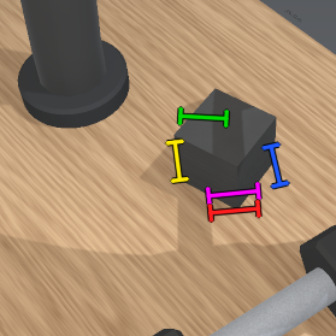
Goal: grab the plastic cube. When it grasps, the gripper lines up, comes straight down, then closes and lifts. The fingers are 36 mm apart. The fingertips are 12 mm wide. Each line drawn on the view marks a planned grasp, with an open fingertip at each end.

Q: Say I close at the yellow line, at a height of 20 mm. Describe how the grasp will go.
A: It slips out as the fingers close.
